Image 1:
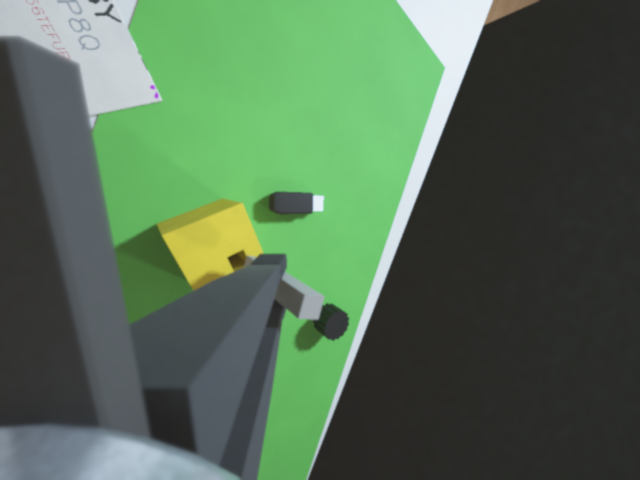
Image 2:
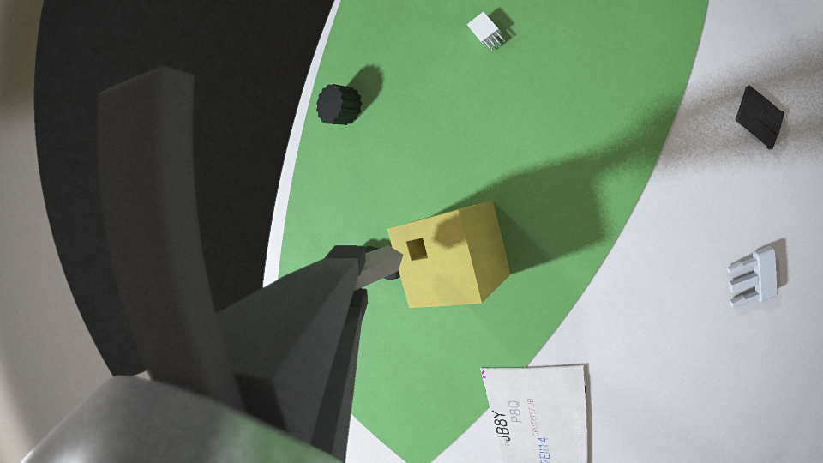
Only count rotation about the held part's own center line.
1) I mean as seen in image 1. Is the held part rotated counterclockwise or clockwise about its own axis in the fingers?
clockwise
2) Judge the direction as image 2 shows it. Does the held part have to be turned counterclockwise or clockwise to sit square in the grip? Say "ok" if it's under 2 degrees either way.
counterclockwise
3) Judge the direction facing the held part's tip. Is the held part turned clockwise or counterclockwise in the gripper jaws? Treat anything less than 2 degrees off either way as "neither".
counterclockwise
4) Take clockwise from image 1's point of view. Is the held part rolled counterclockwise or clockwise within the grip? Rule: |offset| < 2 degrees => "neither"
clockwise
